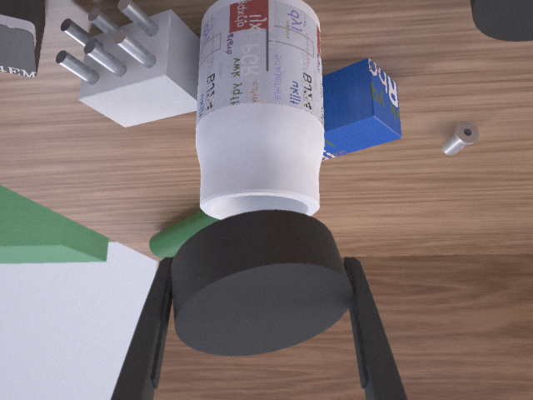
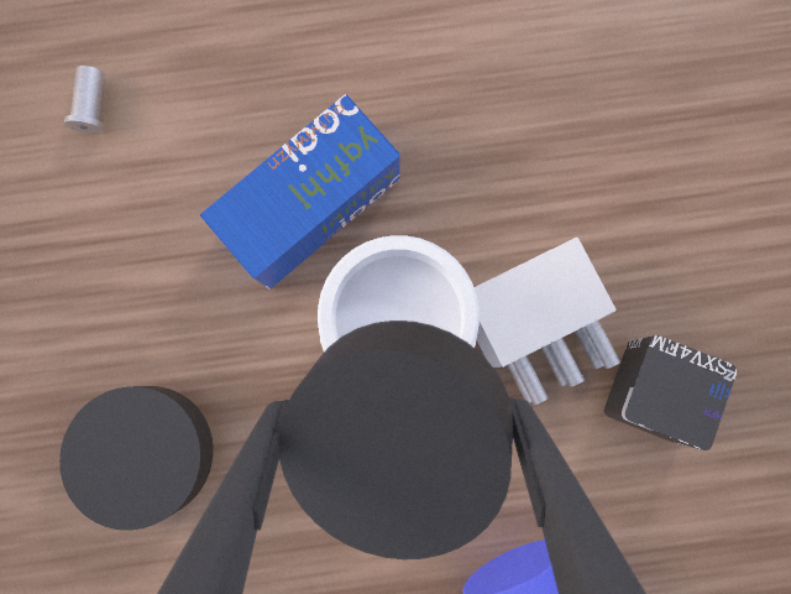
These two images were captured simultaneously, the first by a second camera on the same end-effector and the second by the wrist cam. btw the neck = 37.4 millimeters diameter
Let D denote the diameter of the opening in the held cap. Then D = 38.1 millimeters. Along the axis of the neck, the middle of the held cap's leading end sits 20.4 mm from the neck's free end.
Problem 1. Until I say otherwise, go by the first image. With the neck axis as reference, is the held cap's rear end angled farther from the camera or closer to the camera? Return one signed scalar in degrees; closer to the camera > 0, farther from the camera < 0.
25
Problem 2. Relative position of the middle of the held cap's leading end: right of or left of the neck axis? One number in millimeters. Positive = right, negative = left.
-1.3
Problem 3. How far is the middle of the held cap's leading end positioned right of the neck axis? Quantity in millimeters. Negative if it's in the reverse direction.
-1.3
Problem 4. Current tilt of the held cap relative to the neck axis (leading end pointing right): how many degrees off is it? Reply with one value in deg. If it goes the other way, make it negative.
-11
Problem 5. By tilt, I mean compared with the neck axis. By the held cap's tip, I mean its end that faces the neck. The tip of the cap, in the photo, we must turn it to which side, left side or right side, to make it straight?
right
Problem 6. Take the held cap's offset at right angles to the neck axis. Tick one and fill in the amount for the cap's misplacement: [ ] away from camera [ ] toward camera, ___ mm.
Toward camera, 22.6 mm
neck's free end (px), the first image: x=259, y=210
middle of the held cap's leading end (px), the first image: x=254, y=263
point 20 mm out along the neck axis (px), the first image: x=259, y=274
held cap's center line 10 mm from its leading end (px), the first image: x=262, y=297
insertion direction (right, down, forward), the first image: [0.00, -0.96, 0.29]
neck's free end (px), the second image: x=398, y=314
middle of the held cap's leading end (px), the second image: x=405, y=420
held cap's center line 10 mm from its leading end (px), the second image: x=396, y=446
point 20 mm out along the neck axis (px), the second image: x=398, y=305
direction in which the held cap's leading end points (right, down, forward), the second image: [0.19, -0.31, 0.93]
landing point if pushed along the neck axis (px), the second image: x=404, y=414
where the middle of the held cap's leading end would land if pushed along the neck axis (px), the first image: x=255, y=186
